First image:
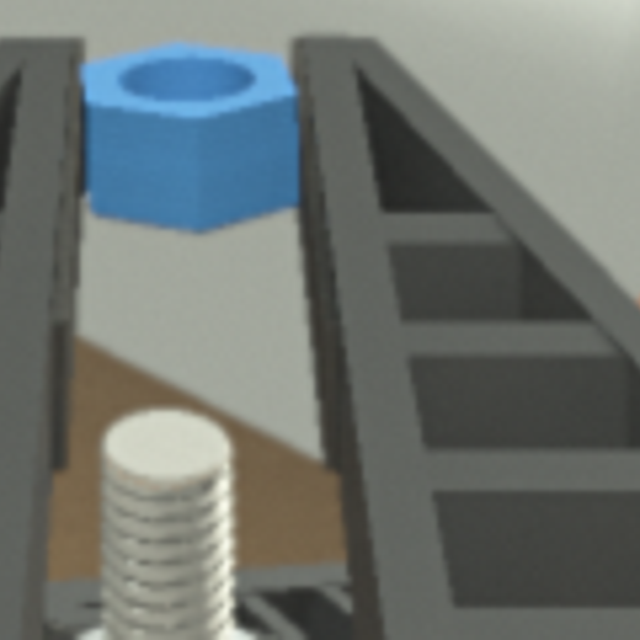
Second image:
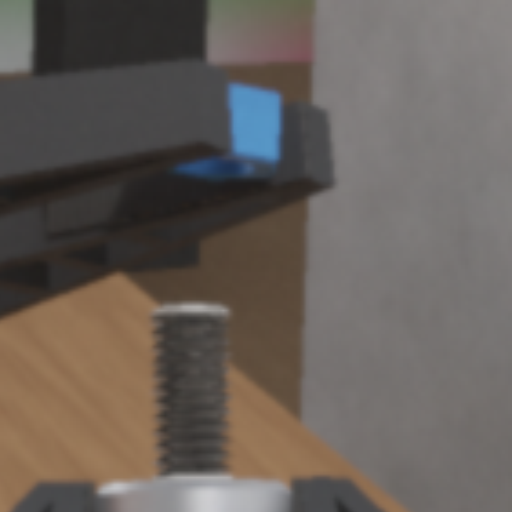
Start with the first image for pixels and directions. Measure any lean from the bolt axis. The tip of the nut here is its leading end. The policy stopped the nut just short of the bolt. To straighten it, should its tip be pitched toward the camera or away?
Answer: Its tip should be pitched away from the camera.
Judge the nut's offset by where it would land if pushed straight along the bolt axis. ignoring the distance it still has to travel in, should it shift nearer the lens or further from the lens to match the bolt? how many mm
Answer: nearer the lens, 3.0 mm
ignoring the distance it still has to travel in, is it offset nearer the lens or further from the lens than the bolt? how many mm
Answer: further from the lens, 3.0 mm
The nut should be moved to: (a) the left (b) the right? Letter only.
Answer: a
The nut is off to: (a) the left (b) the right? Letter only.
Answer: b
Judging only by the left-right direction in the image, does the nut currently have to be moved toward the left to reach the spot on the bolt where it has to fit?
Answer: Yes
